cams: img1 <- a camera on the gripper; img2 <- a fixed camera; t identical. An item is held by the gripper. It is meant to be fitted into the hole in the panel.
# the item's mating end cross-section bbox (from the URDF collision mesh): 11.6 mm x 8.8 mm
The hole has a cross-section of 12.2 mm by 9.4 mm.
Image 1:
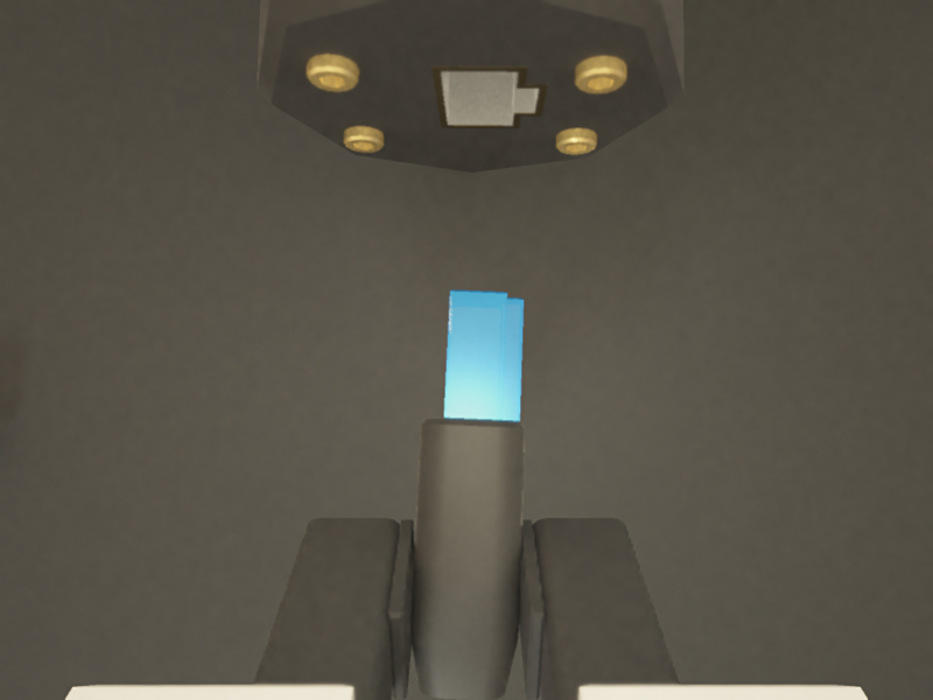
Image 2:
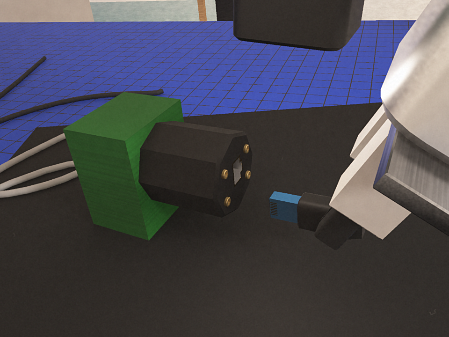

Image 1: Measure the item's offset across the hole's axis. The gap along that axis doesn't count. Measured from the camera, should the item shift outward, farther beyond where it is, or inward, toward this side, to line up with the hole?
Inward
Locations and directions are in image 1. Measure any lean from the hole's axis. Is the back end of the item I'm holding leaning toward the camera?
Yes.
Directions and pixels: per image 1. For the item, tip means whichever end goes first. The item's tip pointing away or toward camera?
away
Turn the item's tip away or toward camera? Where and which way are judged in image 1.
toward
